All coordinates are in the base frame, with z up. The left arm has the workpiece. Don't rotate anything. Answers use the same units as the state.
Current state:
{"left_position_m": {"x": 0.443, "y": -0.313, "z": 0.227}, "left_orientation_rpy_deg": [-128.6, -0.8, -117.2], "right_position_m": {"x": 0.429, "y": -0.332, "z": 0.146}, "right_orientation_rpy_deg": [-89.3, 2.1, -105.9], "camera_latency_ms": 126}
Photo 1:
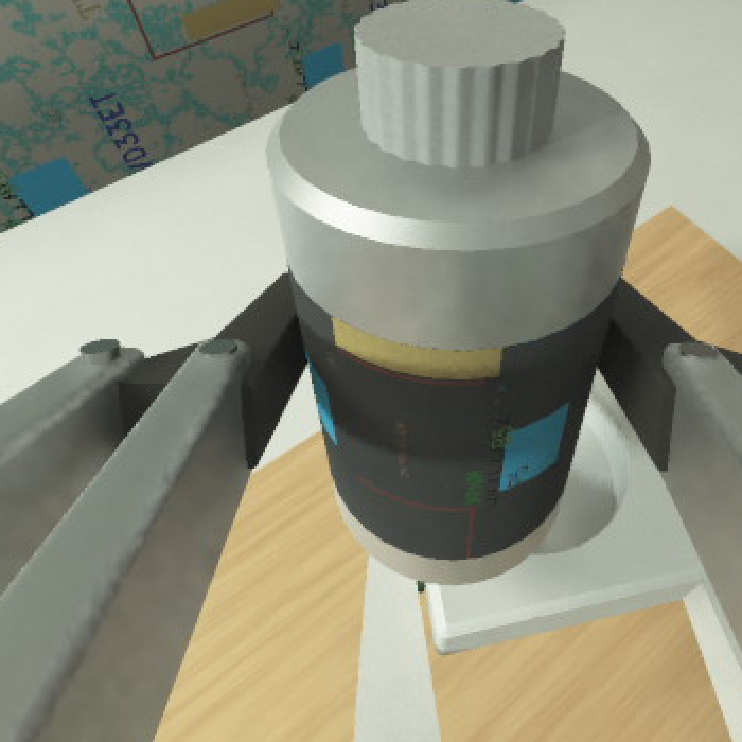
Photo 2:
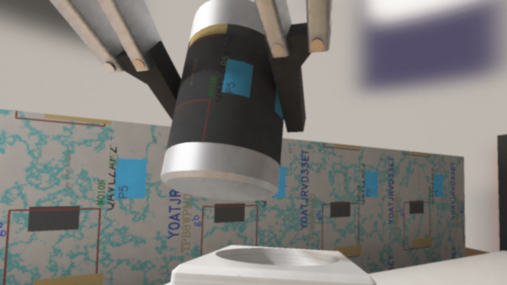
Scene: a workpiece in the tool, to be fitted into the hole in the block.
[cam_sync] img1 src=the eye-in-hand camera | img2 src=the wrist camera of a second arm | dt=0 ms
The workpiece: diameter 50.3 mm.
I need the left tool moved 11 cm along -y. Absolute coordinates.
{"x": 0.443, "y": -0.423, "z": 0.227}
